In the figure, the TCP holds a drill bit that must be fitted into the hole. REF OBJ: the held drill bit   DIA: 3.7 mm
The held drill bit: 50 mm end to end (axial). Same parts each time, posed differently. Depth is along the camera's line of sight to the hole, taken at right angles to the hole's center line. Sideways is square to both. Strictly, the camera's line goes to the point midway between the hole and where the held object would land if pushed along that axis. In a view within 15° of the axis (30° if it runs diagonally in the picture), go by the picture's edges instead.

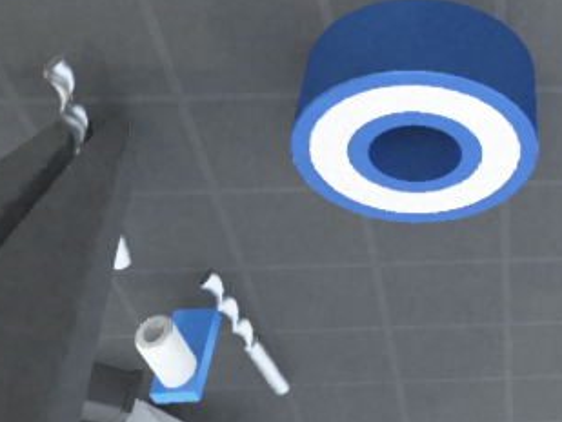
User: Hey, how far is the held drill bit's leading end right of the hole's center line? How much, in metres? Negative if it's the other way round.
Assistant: 0.002

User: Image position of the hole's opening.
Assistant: [153, 331]

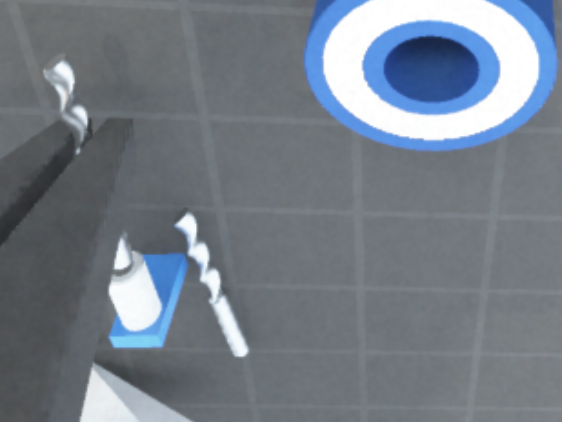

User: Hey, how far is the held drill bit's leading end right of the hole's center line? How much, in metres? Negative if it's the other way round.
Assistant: 0.000

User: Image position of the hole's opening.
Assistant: [122, 266]

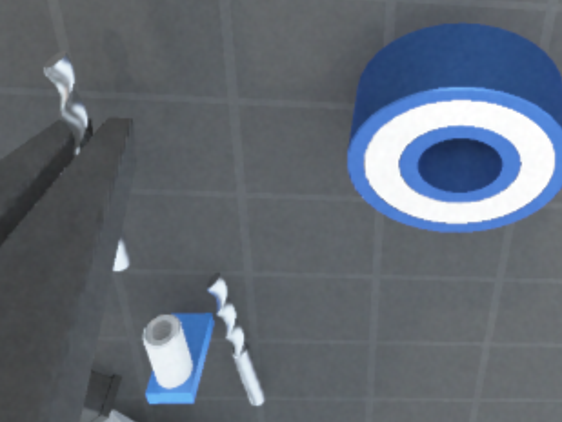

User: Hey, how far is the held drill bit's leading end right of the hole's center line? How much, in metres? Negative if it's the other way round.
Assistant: -0.003

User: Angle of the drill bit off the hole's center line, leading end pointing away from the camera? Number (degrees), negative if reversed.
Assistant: -1

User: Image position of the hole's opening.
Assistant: [161, 330]

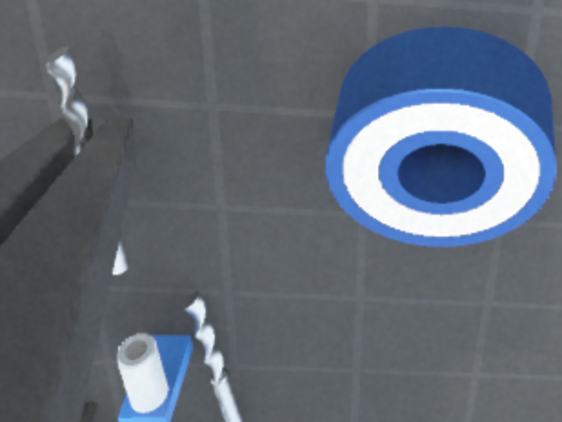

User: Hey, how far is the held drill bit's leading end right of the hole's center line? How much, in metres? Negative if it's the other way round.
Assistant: 0.001

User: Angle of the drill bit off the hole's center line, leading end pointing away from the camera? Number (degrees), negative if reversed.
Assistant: 0

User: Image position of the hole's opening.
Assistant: [135, 349]

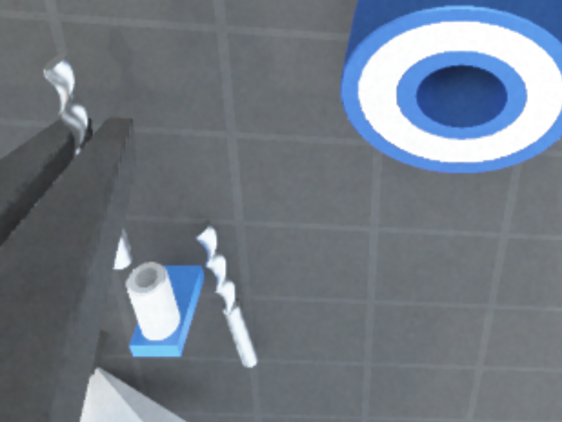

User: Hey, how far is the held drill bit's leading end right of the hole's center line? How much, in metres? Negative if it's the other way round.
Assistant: -0.003

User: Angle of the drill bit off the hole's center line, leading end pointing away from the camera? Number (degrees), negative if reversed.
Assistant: 0

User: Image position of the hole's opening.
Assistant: [146, 277]

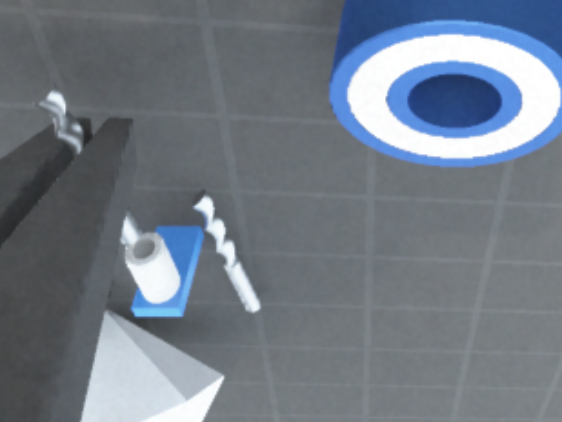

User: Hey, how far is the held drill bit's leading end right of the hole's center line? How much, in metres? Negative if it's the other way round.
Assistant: -0.001

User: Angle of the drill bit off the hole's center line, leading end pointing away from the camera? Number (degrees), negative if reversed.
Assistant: 3

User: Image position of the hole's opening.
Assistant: [143, 248]

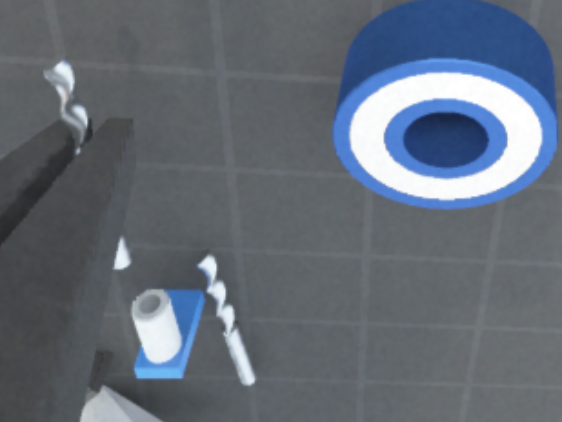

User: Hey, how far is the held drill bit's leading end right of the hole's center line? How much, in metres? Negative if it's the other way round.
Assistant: -0.002

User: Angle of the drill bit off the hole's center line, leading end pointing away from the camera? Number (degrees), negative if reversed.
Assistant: 0

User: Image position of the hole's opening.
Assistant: [149, 304]

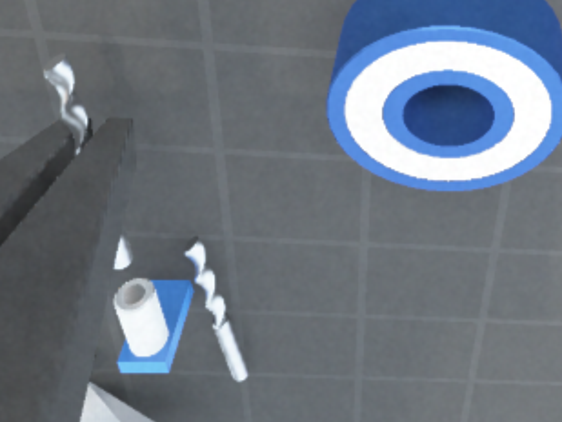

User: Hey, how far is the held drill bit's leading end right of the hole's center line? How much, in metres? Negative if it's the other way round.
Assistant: 0.000

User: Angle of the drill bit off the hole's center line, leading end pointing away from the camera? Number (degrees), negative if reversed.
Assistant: 0

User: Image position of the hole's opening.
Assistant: [133, 294]
